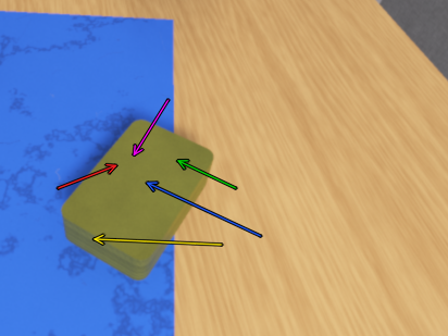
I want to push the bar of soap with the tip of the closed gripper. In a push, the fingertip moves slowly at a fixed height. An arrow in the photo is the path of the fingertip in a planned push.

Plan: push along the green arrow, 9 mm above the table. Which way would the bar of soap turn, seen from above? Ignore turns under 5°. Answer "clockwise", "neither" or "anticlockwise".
anticlockwise
